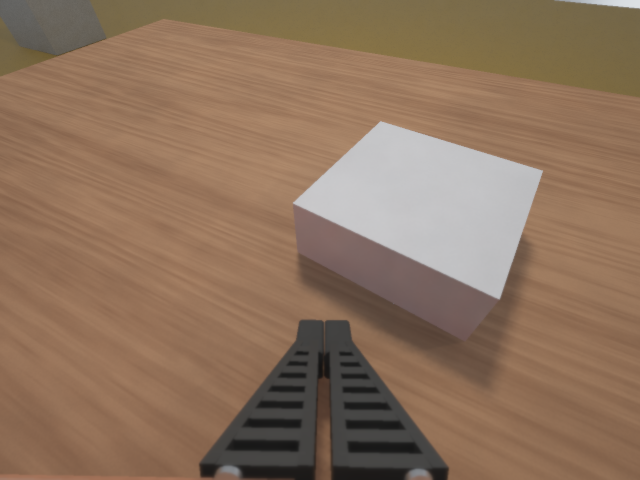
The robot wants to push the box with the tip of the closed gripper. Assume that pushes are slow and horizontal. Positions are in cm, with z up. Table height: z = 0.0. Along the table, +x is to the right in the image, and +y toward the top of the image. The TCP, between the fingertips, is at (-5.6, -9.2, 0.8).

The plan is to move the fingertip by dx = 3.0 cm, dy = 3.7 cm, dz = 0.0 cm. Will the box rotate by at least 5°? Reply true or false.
false
